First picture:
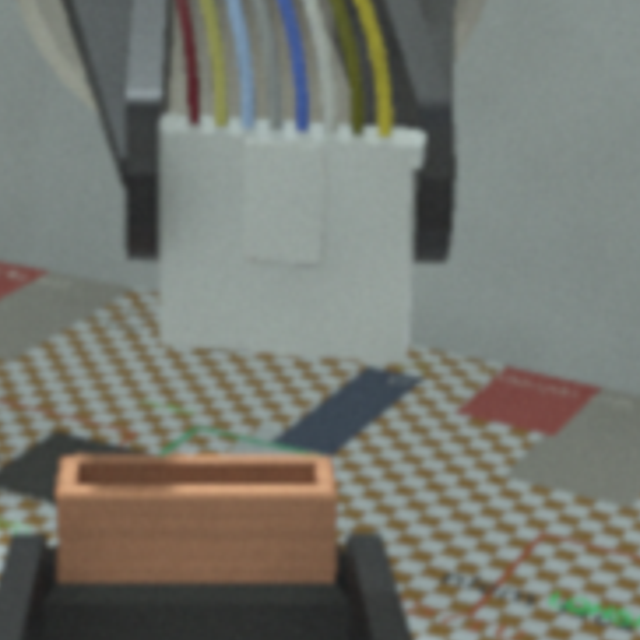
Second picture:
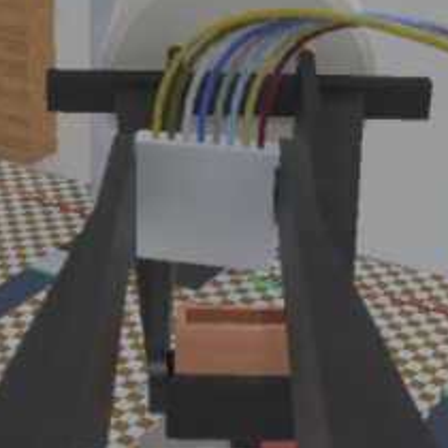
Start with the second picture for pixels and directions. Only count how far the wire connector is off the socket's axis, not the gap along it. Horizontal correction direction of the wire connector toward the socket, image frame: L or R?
R

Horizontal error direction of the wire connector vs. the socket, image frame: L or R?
L

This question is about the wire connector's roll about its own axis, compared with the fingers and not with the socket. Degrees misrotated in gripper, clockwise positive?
+11°

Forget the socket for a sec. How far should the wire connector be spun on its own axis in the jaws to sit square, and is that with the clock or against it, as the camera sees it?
11 degrees against the clock

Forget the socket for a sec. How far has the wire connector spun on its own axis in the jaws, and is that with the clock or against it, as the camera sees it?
11 degrees with the clock

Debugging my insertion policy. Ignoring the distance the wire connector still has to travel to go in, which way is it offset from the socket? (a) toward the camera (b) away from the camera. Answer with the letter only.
a

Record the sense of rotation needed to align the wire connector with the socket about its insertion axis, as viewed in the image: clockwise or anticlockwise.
anticlockwise

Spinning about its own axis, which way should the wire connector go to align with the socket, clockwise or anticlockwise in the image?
It should go anticlockwise.
